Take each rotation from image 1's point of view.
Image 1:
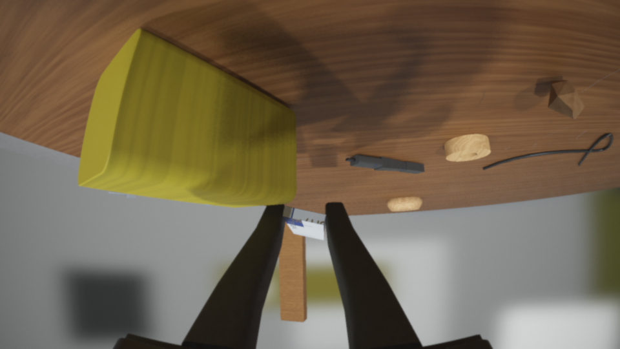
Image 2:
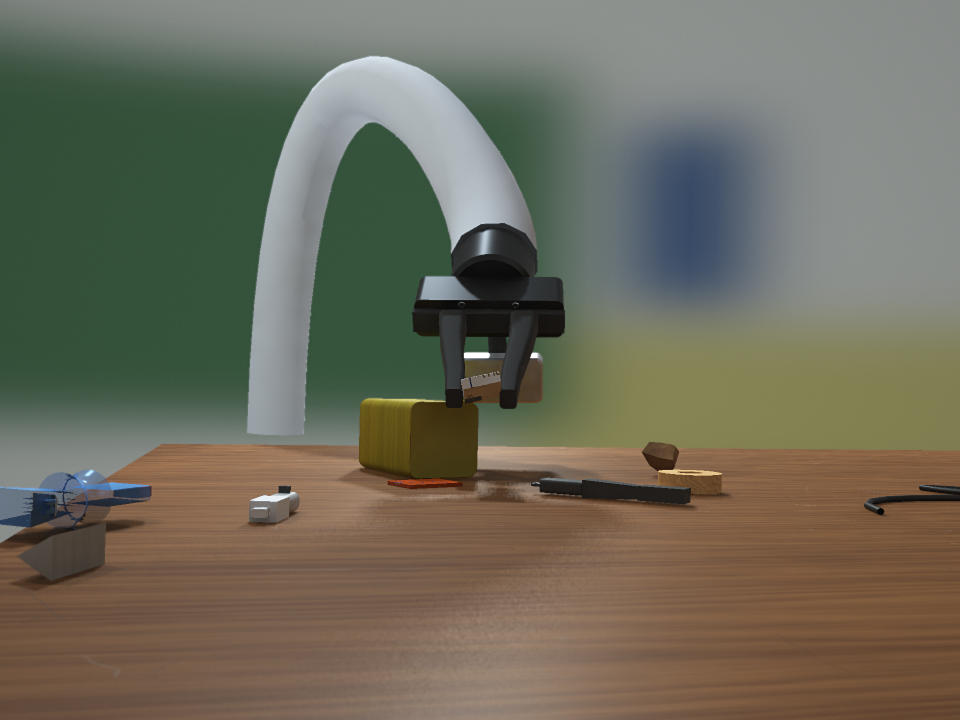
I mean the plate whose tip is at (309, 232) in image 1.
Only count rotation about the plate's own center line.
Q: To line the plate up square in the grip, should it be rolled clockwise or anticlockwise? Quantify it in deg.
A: anticlockwise, 13°
